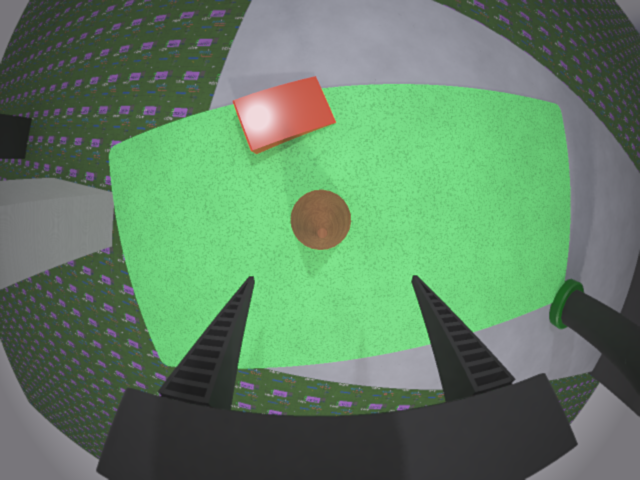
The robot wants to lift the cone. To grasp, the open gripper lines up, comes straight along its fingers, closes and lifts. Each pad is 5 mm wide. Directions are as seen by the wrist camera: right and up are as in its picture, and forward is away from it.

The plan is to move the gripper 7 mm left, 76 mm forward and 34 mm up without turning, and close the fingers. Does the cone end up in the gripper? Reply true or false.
true

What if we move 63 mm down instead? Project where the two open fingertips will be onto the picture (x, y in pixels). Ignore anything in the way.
[260, 375] and [404, 372]

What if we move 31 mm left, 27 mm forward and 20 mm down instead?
[223, 299] and [354, 302]

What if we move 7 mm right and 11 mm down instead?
[266, 297] and [421, 295]

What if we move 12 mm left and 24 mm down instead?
[237, 318] and [391, 318]
